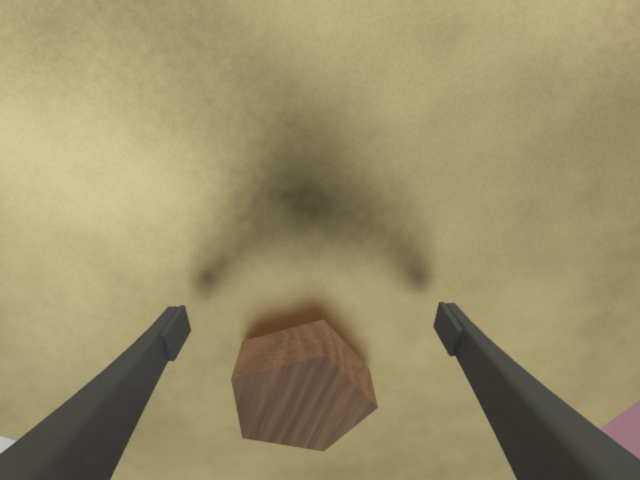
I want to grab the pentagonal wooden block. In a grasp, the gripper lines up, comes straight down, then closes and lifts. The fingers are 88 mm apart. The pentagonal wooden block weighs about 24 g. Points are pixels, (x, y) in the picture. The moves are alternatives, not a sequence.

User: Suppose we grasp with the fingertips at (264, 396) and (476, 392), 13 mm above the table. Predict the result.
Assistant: A finger hits the pentagonal wooden block on the way in.

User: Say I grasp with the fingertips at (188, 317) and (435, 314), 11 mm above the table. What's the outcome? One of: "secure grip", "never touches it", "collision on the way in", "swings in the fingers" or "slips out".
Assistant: never touches it

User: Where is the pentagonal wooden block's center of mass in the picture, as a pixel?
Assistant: (301, 388)

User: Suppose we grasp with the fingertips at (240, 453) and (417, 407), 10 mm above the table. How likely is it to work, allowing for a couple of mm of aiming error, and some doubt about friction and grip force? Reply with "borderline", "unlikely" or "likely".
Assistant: unlikely

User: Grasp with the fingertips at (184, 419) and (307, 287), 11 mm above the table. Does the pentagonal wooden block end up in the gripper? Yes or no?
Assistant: No

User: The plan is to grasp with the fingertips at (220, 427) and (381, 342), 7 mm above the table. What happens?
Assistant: It's held firmly, and lifts cleanly.
